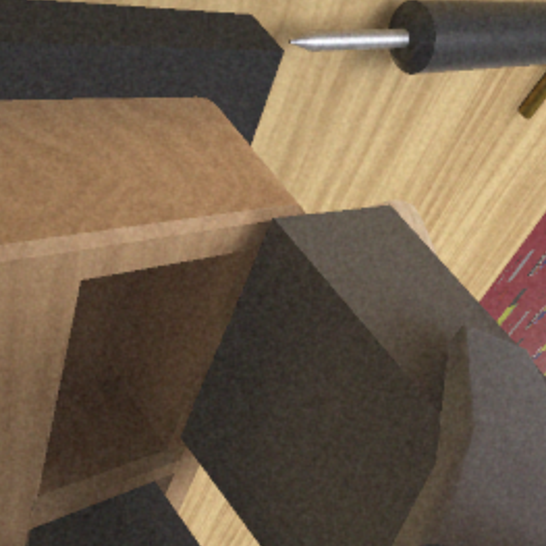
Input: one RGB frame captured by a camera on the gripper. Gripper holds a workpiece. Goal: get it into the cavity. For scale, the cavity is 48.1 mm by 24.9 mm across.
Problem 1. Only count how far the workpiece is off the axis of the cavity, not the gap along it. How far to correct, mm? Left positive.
22.9 mm
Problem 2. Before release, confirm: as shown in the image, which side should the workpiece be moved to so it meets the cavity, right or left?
Left
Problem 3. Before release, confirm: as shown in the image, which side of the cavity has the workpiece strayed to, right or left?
Right
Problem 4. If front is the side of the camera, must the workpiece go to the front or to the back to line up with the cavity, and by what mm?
To the front, 6.9 mm.
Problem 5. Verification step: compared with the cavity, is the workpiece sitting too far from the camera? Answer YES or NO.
YES
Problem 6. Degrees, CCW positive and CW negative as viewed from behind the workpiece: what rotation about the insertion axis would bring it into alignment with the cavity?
2.1°
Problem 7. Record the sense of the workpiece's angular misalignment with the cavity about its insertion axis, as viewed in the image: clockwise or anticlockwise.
clockwise
